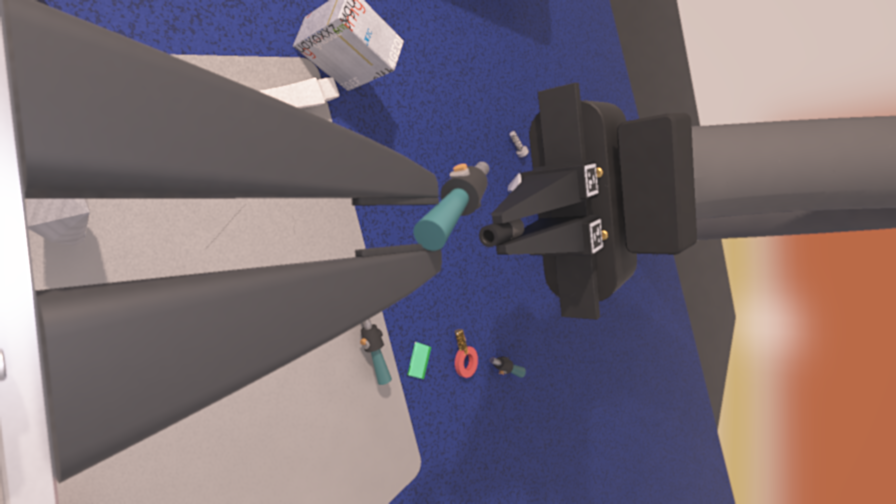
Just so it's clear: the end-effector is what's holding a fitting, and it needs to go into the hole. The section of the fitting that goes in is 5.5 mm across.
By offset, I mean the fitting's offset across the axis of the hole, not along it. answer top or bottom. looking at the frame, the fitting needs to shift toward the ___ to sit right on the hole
bottom
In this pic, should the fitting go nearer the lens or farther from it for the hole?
Farther
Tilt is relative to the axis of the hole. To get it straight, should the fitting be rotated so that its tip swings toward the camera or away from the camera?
Toward the camera
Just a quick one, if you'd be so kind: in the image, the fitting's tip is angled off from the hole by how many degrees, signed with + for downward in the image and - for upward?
-20°
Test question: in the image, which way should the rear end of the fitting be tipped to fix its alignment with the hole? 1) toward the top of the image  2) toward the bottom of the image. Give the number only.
1
